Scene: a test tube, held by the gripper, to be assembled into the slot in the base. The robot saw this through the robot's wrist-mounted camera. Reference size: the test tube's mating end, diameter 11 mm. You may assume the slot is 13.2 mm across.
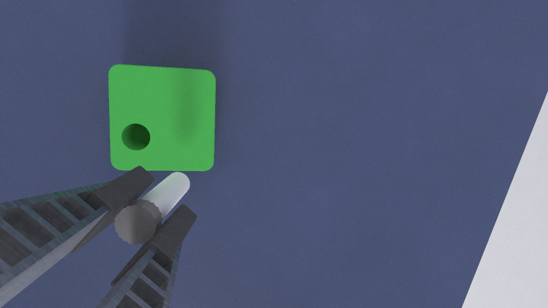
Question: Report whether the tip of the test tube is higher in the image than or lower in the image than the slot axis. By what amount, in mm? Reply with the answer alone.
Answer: 20.4 mm lower

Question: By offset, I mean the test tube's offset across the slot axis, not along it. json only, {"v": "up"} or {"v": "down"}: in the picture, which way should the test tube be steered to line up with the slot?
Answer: {"v": "up"}

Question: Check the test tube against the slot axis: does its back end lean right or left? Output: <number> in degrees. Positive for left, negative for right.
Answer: 11

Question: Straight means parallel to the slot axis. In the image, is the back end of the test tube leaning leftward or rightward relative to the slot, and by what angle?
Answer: Leftward, 11°

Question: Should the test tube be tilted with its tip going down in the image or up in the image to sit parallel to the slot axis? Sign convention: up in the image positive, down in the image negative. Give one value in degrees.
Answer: -1

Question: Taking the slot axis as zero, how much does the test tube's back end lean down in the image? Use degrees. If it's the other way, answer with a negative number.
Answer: 1
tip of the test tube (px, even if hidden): (178, 182)
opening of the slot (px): (135, 137)
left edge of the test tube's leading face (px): (168, 182)
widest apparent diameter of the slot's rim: 29 px
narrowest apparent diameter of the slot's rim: 27 px
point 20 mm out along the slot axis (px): (126, 142)
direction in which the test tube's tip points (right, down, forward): [0.01, -0.19, 0.98]

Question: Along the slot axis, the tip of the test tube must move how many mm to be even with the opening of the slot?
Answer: Unclear from nearly end-on: about 7 to 26 mm. A look from the side would settle it.
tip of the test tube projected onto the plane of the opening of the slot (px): (181, 176)
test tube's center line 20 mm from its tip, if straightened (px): (174, 195)
